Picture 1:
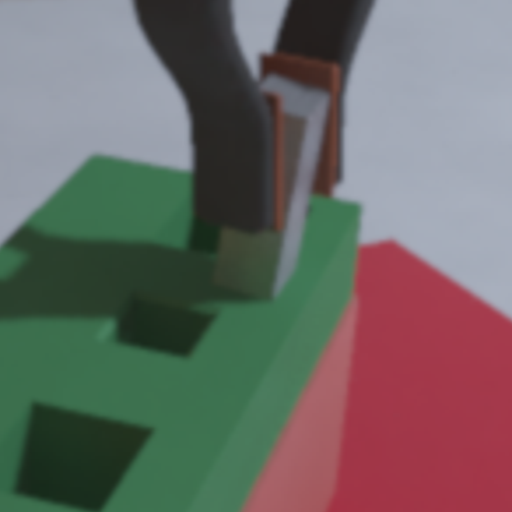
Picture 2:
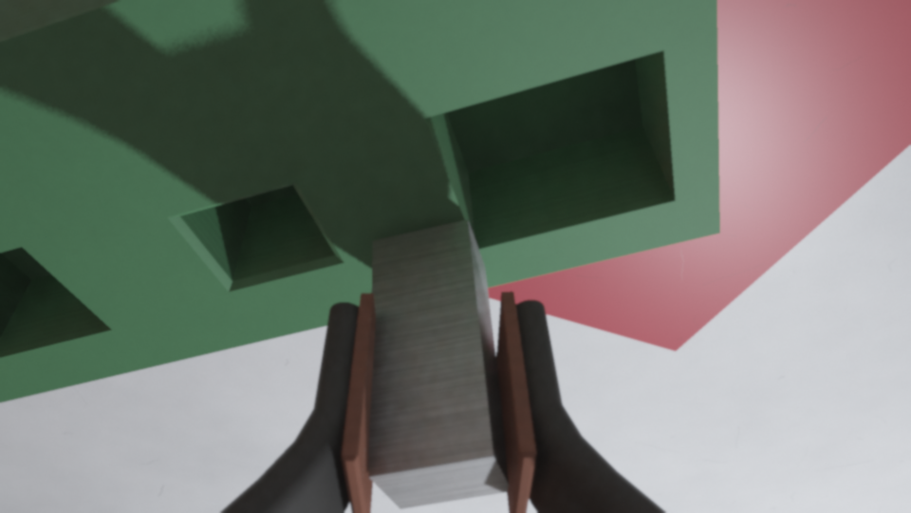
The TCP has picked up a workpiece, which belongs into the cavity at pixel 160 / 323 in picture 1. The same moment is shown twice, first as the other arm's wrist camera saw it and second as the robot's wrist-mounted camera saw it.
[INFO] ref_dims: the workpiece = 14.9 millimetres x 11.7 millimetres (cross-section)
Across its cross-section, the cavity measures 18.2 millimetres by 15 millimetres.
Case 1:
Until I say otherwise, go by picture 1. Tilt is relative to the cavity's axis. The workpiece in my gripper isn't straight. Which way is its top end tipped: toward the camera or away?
Toward the camera.
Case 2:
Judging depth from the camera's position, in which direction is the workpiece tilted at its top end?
Toward the camera's position
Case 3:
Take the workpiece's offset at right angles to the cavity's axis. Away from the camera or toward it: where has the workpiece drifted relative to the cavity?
Away from it
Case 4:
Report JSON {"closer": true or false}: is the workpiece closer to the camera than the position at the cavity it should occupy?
{"closer": false}
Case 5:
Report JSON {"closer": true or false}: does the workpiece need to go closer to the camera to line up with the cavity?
{"closer": true}
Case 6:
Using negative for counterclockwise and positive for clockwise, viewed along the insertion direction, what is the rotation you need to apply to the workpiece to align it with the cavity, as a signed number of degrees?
-2°
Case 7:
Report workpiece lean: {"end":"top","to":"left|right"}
{"end":"top","to":"right"}
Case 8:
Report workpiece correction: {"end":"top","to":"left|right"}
{"end":"top","to":"left"}
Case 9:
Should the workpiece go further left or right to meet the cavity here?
left
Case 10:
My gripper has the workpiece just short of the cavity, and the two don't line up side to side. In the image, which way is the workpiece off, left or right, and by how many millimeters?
Right, 16 mm
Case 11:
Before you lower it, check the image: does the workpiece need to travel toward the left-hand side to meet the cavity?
Yes
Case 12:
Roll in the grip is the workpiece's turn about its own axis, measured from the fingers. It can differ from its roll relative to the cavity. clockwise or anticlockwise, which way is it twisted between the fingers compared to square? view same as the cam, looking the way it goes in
anticlockwise
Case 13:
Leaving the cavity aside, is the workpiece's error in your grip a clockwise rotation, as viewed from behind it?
No
